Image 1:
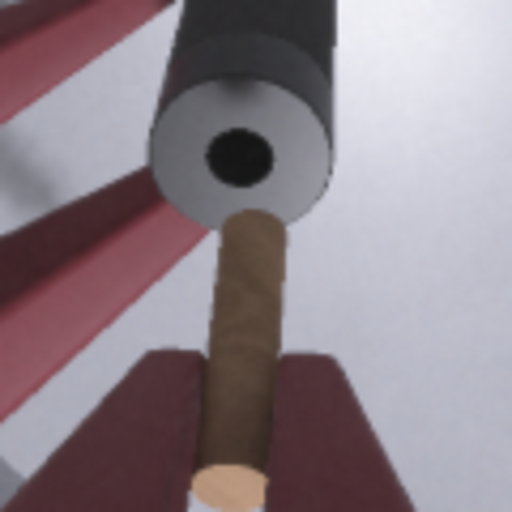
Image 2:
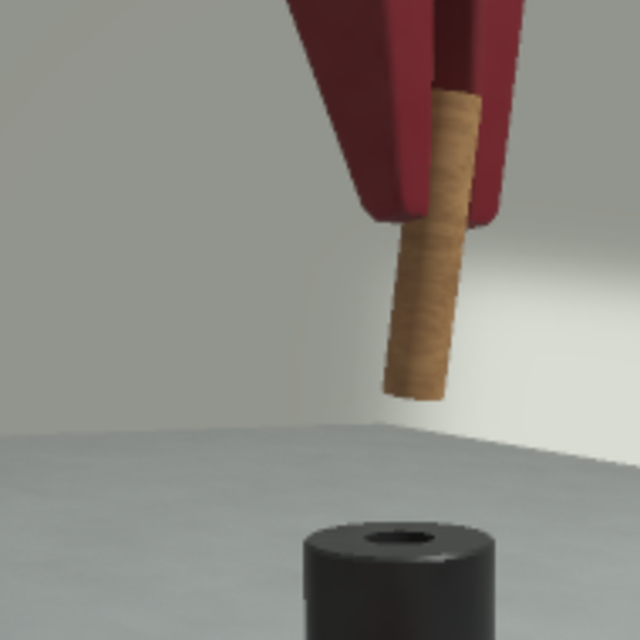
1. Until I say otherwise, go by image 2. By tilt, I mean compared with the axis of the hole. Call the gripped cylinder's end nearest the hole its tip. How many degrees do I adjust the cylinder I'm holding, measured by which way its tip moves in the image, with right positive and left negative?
7°
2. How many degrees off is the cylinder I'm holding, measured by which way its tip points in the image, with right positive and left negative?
-7°
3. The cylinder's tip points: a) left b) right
a
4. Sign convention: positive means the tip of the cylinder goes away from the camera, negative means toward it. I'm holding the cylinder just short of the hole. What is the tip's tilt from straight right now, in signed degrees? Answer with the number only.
6
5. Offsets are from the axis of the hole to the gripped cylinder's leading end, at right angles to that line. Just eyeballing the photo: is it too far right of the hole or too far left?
It's too far right.
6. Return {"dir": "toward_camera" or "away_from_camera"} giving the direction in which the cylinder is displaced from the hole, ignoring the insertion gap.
{"dir": "away_from_camera"}
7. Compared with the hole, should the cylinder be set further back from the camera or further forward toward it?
Further forward
